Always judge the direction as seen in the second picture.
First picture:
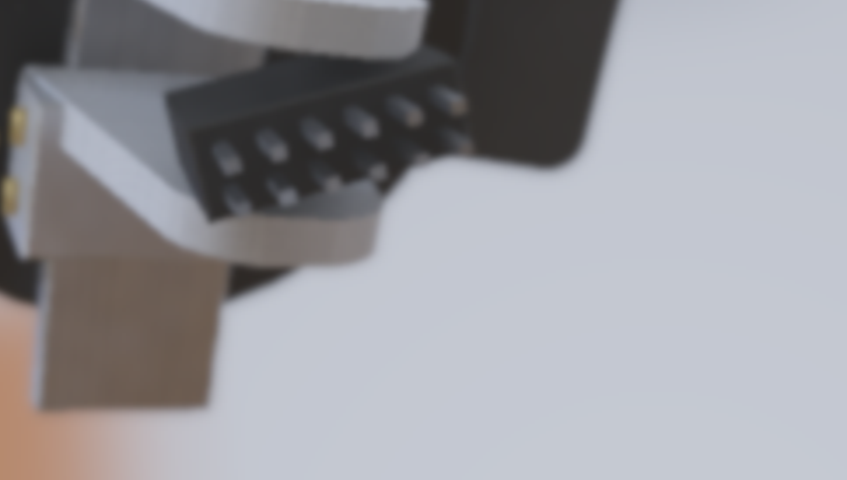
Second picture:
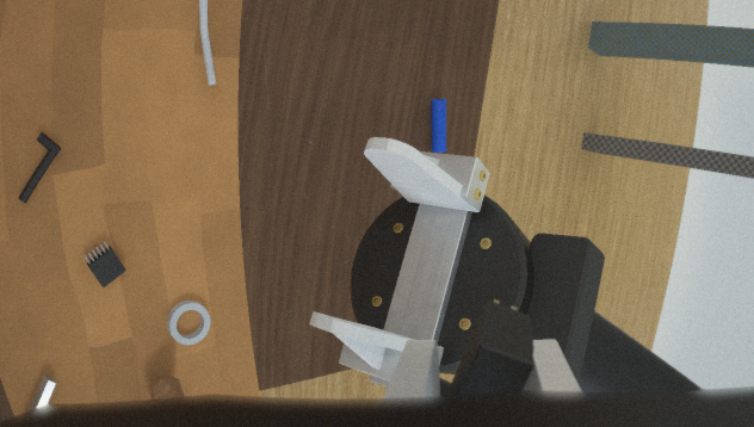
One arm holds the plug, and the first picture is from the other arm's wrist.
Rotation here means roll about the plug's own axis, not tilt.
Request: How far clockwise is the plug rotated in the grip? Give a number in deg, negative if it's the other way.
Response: 21
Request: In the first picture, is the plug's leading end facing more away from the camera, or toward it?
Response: Toward
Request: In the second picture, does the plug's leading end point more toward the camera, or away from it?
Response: Away
